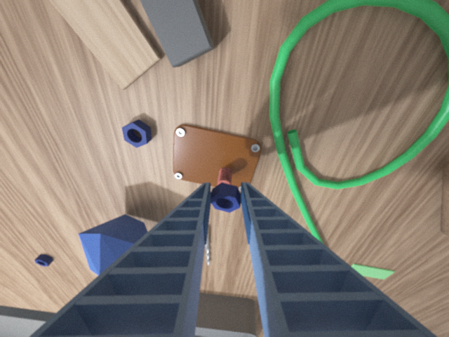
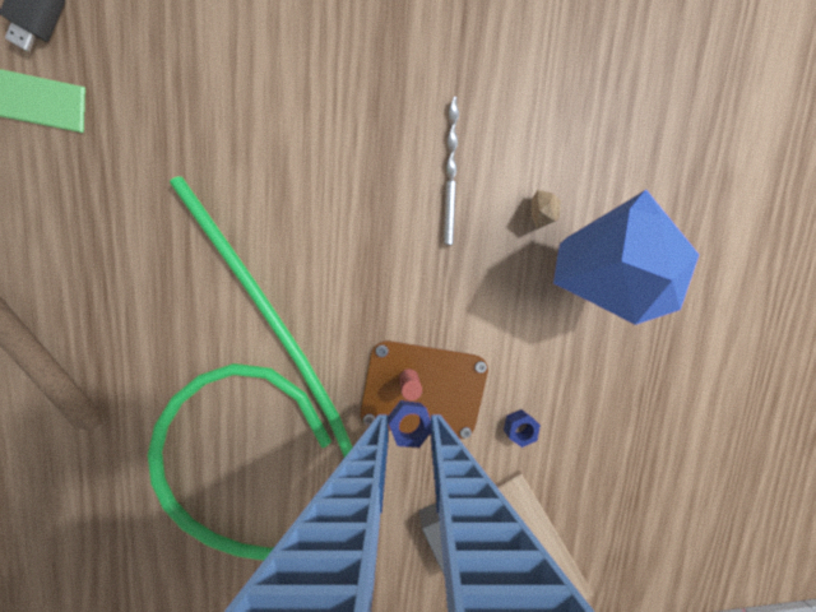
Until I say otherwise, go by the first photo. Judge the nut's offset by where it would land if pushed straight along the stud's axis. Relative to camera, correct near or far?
Far
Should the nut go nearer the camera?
No
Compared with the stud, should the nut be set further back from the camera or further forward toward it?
Further back
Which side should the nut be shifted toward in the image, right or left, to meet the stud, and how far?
Left, 2.6 mm
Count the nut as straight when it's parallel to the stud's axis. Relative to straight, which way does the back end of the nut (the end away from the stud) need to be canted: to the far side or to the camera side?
Camera side
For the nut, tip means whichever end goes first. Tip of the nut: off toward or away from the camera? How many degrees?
Toward, 11.8°
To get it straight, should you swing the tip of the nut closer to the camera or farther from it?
farther
